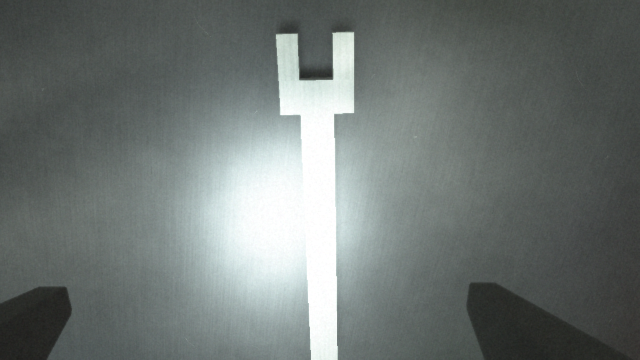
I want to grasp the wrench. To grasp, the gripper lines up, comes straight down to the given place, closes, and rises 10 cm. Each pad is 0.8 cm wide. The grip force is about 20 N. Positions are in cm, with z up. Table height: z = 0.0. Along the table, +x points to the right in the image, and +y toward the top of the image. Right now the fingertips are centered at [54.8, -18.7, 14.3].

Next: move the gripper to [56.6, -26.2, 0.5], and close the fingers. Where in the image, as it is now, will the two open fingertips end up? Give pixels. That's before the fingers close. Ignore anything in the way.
[244, 261] and [404, 260]

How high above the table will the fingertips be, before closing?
0.5 cm

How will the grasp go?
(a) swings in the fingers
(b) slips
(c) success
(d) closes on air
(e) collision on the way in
c

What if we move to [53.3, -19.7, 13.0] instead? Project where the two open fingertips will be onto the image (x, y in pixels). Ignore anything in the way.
[43, 302] and [394, 298]

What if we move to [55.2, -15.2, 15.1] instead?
[26, 178] and [521, 177]

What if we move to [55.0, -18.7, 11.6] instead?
[123, 243] and [444, 241]

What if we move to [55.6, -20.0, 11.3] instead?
[150, 275] and [455, 272]

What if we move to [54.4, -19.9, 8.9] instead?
[142, 237] and [405, 236]

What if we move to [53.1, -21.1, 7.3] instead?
[127, 243] and [363, 242]
